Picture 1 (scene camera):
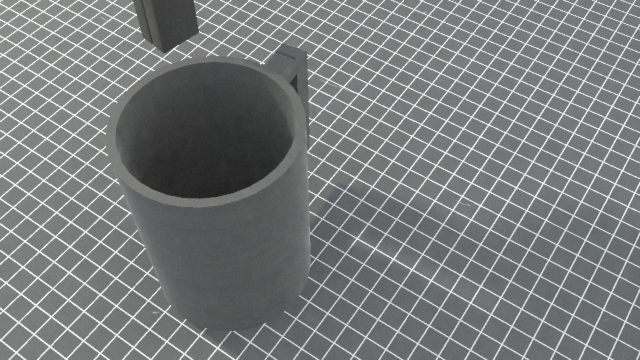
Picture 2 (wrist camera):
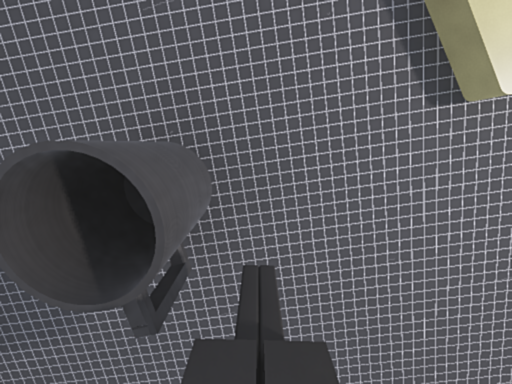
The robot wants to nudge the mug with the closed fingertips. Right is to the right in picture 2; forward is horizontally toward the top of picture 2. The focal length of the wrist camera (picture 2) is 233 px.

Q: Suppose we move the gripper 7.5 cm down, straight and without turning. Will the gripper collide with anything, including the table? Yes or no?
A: Yes
